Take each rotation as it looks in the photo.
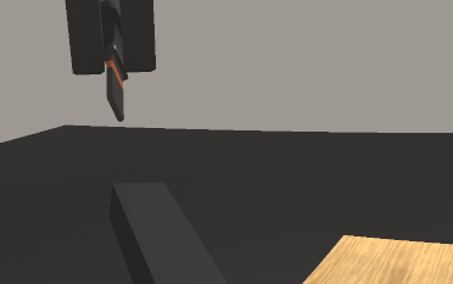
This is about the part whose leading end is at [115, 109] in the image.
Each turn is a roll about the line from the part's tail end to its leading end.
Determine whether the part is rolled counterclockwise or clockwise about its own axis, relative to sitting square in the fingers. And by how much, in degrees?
Counterclockwise, 14.8 deg

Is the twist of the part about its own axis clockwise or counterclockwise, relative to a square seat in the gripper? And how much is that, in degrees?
Counterclockwise, 14.8 deg
